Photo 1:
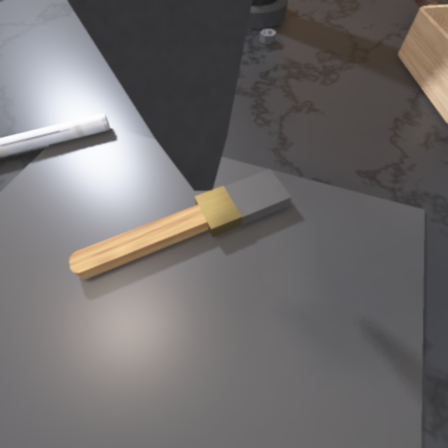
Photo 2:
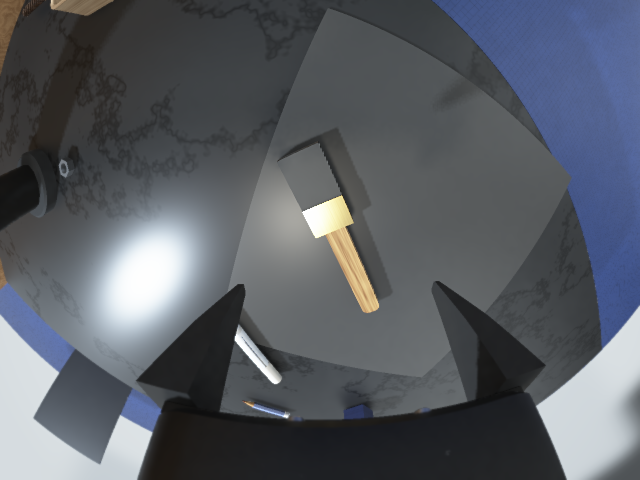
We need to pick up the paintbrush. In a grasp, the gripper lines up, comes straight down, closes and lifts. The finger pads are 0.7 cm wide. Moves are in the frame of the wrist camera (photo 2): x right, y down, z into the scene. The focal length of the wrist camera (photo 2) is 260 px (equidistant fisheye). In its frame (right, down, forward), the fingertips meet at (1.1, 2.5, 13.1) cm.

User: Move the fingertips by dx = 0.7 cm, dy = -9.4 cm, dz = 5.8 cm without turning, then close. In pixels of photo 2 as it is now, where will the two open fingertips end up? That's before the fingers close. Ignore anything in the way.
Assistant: (277, 150) and (406, 151)

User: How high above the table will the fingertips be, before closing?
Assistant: 0.6 cm

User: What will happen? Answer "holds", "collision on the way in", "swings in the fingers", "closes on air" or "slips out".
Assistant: slips out

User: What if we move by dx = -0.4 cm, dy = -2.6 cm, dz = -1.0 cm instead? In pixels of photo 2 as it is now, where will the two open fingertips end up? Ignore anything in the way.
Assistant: (230, 239) and (435, 238)

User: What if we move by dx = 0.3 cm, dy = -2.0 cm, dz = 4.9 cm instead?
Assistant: (267, 248) and (408, 246)

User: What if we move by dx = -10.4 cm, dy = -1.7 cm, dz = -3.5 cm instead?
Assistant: (65, 254) and (211, 259)

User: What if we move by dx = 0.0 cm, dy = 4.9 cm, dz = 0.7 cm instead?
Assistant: (253, 365) and (420, 361)

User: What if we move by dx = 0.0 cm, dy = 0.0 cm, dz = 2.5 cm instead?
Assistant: (256, 280) and (416, 279)

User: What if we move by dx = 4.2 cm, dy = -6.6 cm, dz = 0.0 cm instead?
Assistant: (324, 162) and (489, 172)

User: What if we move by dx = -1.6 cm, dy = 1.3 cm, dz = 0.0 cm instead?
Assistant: (217, 310) and (403, 310)

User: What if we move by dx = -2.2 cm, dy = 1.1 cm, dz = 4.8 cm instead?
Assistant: (235, 290) and (375, 290)
